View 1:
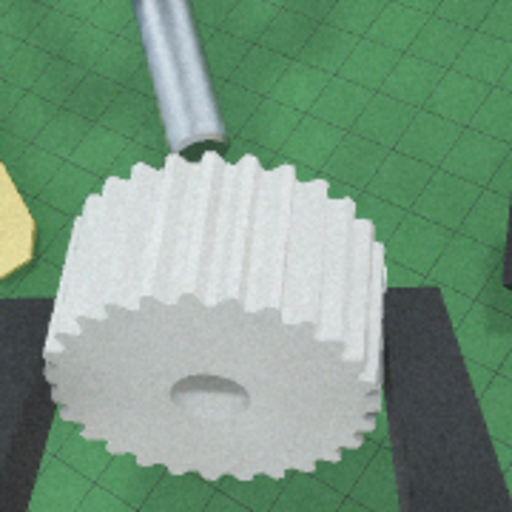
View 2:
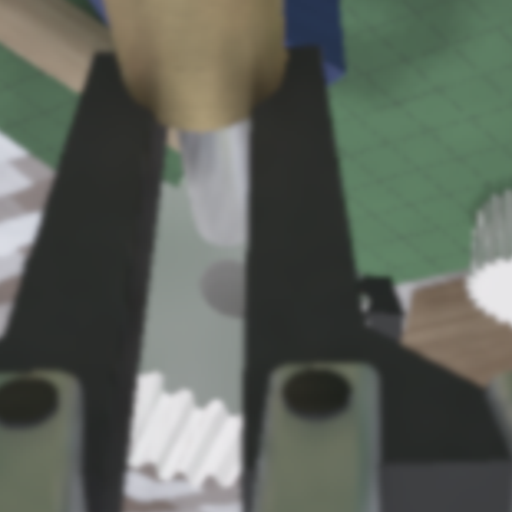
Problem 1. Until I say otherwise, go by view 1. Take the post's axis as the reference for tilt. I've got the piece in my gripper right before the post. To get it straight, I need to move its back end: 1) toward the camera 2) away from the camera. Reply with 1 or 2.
2
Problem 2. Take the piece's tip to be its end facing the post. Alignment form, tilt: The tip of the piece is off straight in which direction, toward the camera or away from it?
The tip is off straight by 15° away from the camera.
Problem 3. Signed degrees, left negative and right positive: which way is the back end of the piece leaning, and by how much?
-18°
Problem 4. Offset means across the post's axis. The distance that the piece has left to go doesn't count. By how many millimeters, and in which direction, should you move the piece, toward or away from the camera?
3 mm away from the camera
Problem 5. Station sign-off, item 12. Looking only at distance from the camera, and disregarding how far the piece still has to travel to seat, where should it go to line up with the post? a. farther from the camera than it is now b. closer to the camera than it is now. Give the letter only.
a
